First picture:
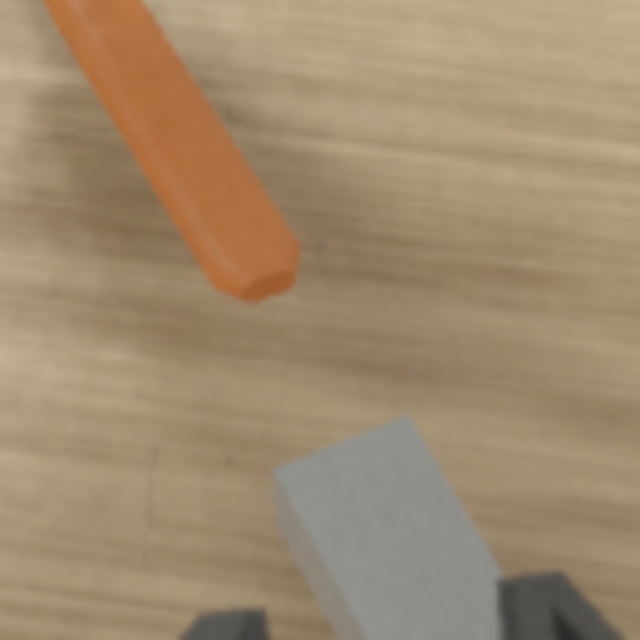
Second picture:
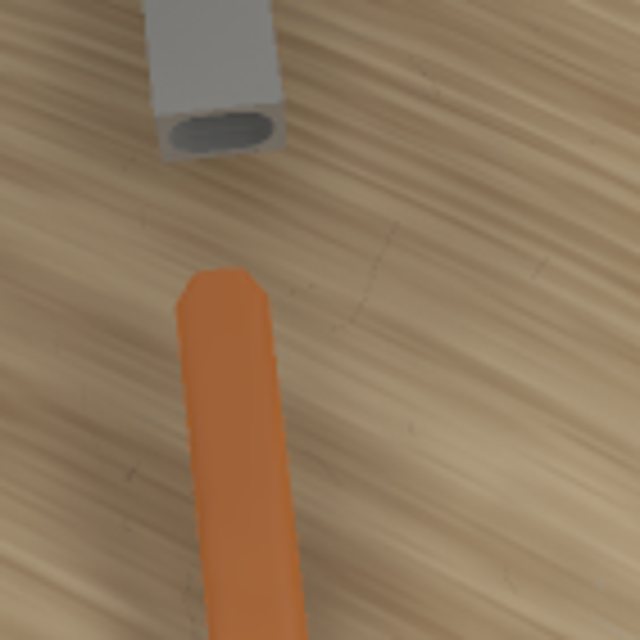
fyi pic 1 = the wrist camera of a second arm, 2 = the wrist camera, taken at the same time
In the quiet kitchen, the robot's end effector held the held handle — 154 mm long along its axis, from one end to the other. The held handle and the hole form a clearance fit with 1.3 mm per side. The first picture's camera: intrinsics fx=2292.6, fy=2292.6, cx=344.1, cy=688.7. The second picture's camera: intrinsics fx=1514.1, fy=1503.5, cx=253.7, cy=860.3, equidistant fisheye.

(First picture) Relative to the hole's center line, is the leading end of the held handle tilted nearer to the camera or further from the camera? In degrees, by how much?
5° nearer
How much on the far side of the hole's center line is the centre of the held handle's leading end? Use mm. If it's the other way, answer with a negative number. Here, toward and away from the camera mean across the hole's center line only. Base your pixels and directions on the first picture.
-3.1
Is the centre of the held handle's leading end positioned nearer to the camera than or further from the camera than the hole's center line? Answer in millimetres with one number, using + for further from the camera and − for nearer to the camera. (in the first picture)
-3.1
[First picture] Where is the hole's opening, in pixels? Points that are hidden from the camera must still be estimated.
(340, 469)
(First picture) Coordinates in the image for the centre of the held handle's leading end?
(269, 286)
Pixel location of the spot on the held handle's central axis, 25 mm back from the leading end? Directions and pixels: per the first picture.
(189, 158)
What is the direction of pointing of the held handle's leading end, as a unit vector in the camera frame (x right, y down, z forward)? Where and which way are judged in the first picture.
[0.43, 0.75, -0.49]
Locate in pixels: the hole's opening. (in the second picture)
(221, 132)
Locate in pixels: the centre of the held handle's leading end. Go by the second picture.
(218, 275)
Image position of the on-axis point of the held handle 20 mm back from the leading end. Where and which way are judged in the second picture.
(234, 414)
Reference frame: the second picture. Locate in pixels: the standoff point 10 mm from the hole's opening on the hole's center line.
(228, 189)
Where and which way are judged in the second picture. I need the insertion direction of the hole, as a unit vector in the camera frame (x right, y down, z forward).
[-0.10, -0.99, 0.11]
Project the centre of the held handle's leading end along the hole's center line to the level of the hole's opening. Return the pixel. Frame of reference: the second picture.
(201, 119)
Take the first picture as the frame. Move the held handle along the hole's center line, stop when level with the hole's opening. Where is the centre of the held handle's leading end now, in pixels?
(360, 443)
